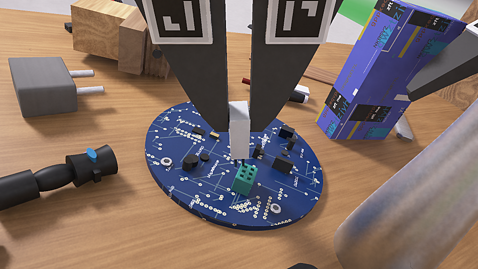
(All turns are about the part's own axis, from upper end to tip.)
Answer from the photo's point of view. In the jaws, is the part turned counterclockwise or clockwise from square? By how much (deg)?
4° counterclockwise
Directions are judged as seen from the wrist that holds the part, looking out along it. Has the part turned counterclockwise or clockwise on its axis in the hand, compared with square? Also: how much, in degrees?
4° counterclockwise
